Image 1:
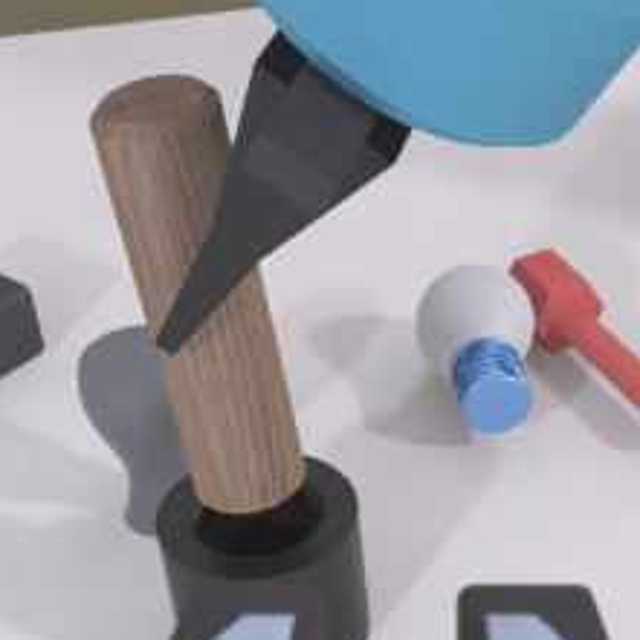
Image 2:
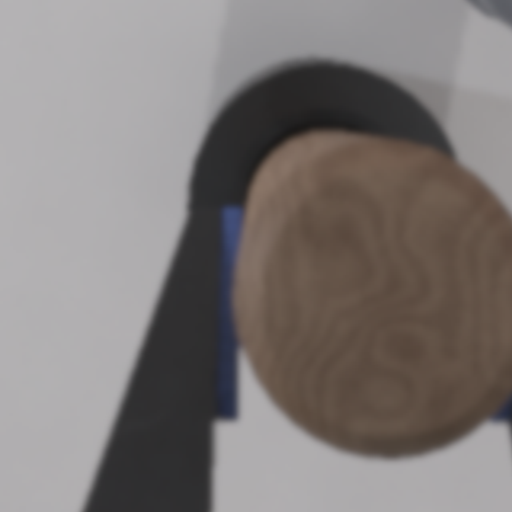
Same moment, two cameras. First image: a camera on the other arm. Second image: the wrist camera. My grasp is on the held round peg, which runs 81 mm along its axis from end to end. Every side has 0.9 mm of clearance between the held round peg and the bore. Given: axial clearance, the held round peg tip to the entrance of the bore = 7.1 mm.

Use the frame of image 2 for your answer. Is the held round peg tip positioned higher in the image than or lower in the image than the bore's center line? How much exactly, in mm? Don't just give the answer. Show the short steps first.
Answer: Tip at (327, 213), bore at (326, 204)
Gap along the axis ≈ 7.1 mm
Pushed straight in, it lands at (324, 205)
Its miss has a component of 0.7 px down in the image
Scale that way ≈ 7.06 px/mm
Offset = 0.7 / 7.06 = 0.1 mm
Answer: 0.1 mm lower

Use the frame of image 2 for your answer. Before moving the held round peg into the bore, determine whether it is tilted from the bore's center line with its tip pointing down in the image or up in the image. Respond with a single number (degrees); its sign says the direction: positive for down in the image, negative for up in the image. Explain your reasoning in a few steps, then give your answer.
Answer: Tip at (327, 213)
50 mm back along its center line: (355, 252)
If it were straight, that would be at (359, 297)
The difference has a component of 44.3 px up in the image
At about 10.66 px/mm, that's 44.3 / 10.66 = 4.2 mm
Its rear end leans asin(4.2 / 50) = 5° that way, so its tip points down in the image
Answer: 5

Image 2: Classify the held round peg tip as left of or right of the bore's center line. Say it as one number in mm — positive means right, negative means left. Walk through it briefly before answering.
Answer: Tip at (327, 213), bore at (326, 204)
Gap along the axis ≈ 7.1 mm
Pushed straight in, it lands at (324, 205)
Its miss has a component of 1.9 px left
Scale that way ≈ 6.86 px/mm
Offset = 1.9 / 6.86 = 0.3 mm
Answer: -0.3

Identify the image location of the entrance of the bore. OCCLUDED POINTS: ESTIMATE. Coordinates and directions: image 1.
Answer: (256, 512)

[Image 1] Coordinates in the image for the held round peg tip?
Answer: (252, 485)

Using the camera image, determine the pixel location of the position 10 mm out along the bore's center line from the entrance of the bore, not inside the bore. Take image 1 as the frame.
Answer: (250, 473)

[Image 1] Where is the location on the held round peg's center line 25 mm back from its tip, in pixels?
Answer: (225, 380)

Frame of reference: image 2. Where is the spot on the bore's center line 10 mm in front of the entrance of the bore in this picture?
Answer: (330, 215)

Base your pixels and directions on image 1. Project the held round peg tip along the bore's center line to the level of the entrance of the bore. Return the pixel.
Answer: (257, 513)
